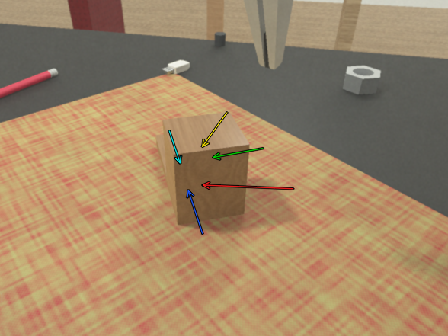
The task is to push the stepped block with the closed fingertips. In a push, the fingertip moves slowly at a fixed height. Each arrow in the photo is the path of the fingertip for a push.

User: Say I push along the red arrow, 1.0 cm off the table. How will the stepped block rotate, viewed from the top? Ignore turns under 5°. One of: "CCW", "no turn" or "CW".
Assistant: CW
